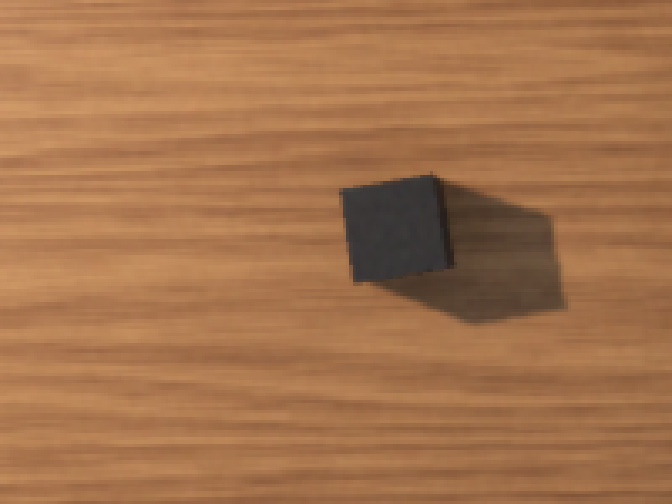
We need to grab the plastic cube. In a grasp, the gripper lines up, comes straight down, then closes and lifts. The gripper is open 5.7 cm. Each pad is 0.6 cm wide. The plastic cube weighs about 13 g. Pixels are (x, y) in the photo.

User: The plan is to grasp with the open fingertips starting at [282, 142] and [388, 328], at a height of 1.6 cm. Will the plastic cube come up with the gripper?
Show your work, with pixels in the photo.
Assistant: Way in: clear.
The fingers overlap it by 0.8 cm from their tips.
They meet a corner or a slope.
That's too steep for friction to hold.
Answer: No
